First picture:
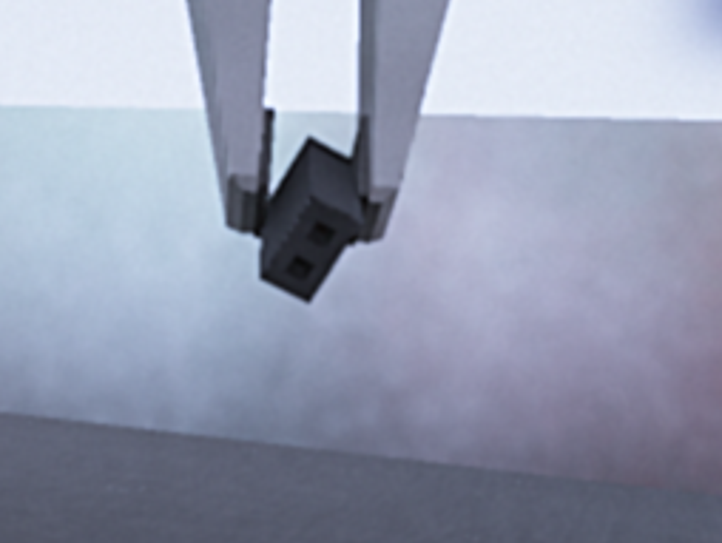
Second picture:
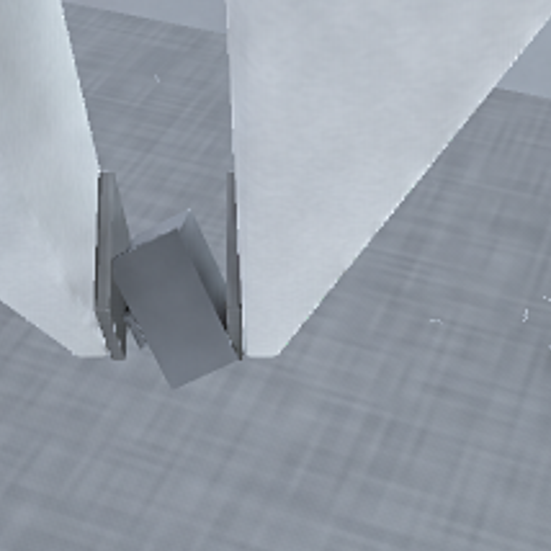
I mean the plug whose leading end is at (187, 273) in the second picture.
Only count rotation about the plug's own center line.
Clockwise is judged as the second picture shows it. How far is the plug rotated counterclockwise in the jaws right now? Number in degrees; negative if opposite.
25

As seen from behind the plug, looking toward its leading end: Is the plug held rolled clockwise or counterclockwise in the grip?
Counterclockwise

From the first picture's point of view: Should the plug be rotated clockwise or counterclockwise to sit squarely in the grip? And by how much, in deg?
Counterclockwise, 25°

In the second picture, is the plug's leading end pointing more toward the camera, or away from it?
Away
